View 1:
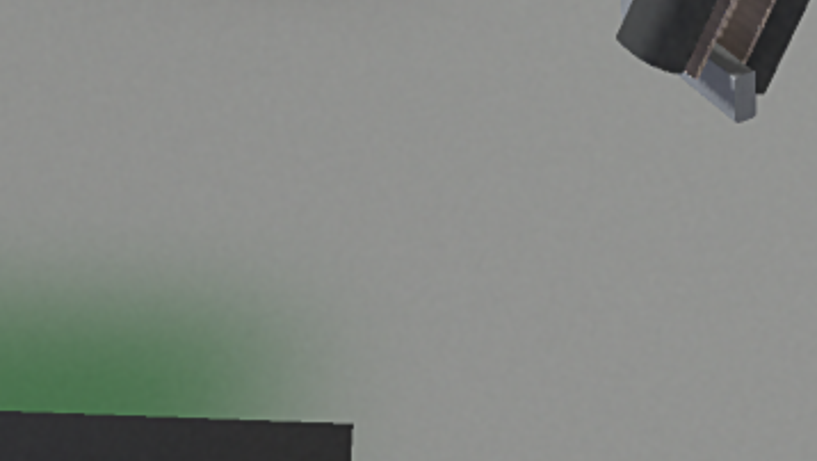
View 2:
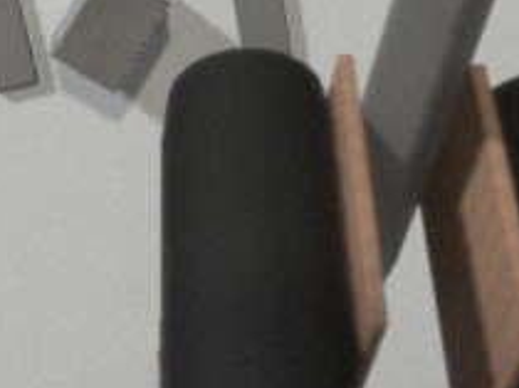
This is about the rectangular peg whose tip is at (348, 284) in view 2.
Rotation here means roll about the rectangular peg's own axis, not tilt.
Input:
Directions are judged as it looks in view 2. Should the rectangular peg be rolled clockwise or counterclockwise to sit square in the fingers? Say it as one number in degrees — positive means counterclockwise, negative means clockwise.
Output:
31
